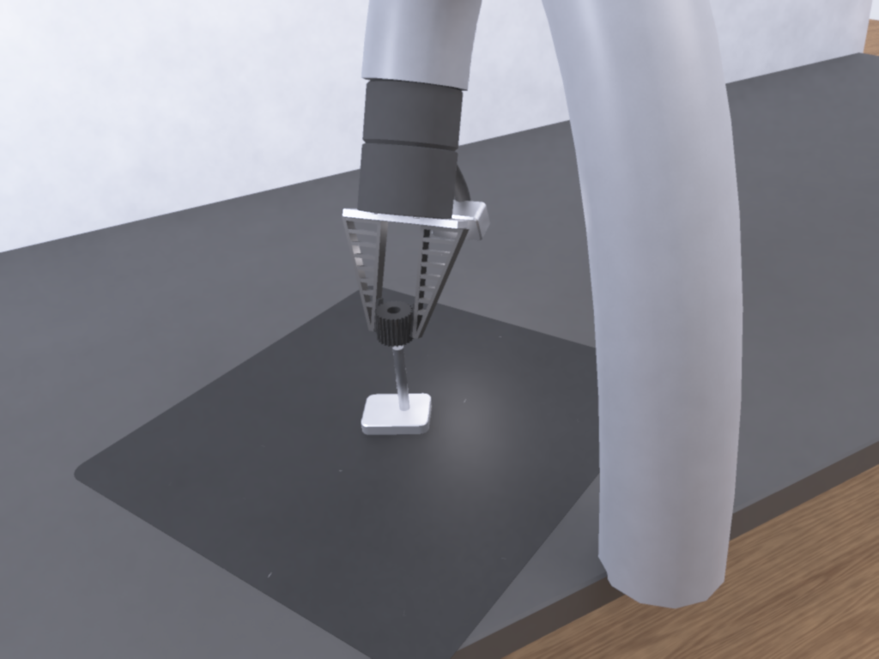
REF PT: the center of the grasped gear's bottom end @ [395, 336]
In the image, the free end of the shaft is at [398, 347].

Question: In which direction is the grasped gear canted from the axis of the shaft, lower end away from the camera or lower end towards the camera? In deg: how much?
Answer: away, 2 degrees

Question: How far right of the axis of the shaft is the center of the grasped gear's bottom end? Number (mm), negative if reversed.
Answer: -1
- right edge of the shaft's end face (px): [403, 346]
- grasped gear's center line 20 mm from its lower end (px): [394, 314]
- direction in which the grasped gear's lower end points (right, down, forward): [0.03, 0.85, 0.53]
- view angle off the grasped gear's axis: 57 degrees
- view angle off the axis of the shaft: 59 degrees
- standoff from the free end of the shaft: 9 mm
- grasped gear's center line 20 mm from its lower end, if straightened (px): [393, 314]
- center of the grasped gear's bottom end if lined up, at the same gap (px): [396, 336]
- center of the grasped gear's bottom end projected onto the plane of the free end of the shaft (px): [396, 347]
